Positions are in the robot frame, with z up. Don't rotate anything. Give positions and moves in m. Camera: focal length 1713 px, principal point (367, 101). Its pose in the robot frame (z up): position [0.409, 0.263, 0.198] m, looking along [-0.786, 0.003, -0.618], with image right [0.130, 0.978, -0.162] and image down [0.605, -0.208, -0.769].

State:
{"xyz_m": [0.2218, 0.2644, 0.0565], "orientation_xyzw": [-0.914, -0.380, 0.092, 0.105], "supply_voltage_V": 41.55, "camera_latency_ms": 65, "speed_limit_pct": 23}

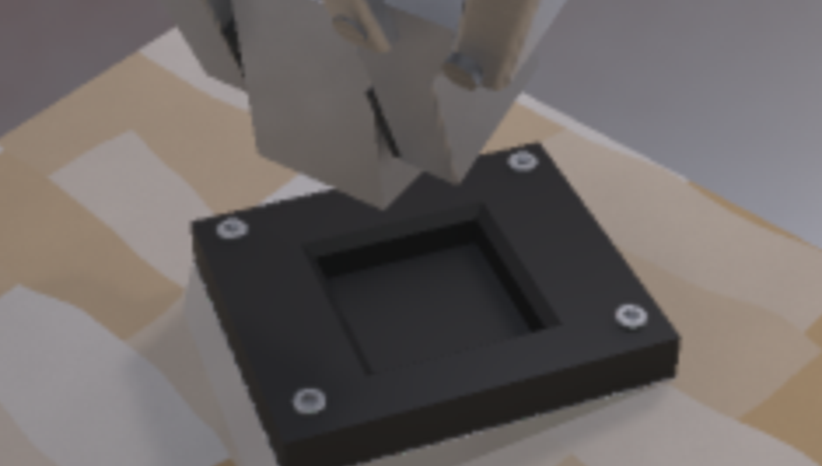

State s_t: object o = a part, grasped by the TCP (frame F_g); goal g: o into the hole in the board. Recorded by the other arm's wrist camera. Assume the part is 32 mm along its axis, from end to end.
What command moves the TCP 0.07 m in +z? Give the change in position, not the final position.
[0.0000, 0.0000, 0.0700]
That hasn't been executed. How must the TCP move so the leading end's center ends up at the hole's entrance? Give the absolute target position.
[0.2196, 0.2688, 0.0239]
